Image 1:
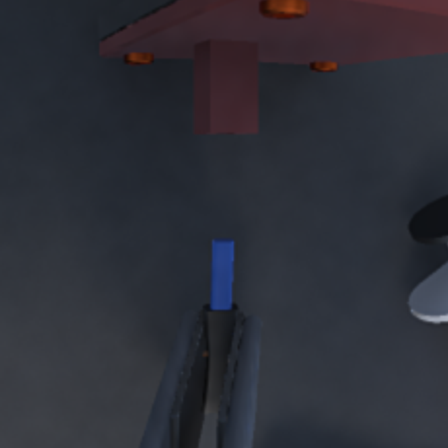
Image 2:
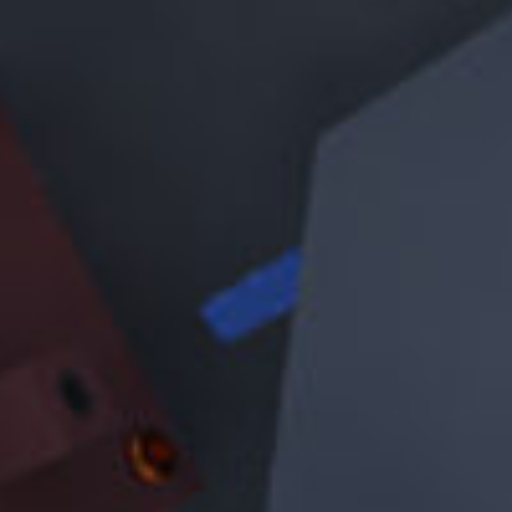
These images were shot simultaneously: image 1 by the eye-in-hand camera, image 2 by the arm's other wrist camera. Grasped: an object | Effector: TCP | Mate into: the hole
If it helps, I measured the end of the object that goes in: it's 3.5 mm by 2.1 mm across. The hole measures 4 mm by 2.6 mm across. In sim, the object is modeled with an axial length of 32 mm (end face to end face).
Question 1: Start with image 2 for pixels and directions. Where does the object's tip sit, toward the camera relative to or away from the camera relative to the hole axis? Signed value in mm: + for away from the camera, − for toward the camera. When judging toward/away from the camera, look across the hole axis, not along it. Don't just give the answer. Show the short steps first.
Image 2: leading end at (217, 322), hole at (75, 394)
Image 1: leading end at (223, 240), hole at (225, 133)
Let g be the gap along the axis, d the offset away from image 2's camera, and s the offset downward in image 2
s ≈ 0.0 mm
In image 2 it looks 12.2 mm out along the axis: 0.67 g + 0.74 d = 12.2
In image 1 it looks 17.1 mm out along the axis: 1.0 g + 0.01 d = 17.1
Solving: g = 17.1 mm, d = 1.0 mm
So: 1.0

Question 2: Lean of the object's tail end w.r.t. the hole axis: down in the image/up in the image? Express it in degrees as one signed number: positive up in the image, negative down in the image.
3

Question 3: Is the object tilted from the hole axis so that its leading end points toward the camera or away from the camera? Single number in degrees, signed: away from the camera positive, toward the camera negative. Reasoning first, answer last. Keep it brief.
If it were straight, the object would be seen about 47° from end-on
It's seen about 60° from end-on
Its tail end leans 60 - 47 = 13° away from the camera, so its leading end points toward the camera
So: -13
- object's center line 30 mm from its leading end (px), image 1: (217, 397)
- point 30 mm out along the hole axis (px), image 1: (227, 320)
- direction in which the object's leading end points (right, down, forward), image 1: [0.06, -0.86, -0.51]
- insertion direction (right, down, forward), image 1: [0.00, -0.95, -0.31]
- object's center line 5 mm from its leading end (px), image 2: (266, 293)
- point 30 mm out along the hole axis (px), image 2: (323, 267)
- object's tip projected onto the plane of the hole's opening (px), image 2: (83, 389)
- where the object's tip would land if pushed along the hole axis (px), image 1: (222, 133)
